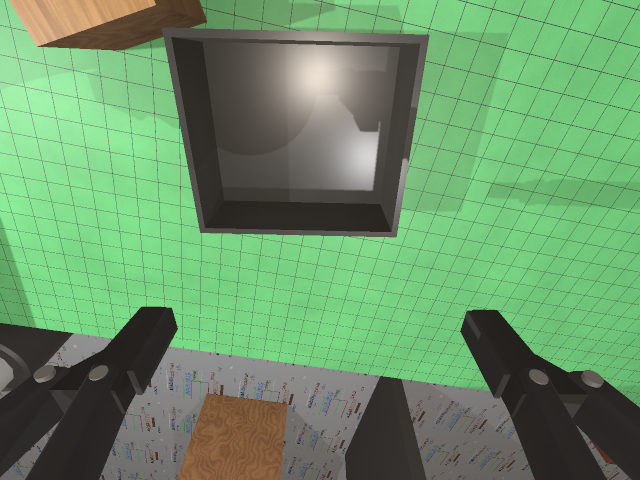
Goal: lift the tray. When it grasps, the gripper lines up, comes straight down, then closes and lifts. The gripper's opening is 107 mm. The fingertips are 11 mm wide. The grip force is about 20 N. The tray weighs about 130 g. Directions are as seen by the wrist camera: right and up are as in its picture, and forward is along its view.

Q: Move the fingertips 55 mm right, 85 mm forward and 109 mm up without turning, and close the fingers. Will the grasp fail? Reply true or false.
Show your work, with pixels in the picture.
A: Open fingertips: [321, 114] and [488, 116]
Their height above the table: 30 mm
Way in: clear.
The fingers overlap it by 22 mm from their tips.
Width at the pads: 3 mm
Once gripped, the pads press on it head-on.
Weight: about 130 g
Center of mass: [300, 137], 69 mm horizontally from the middle of where it's gripped
The pads can hold that.
Answer: false
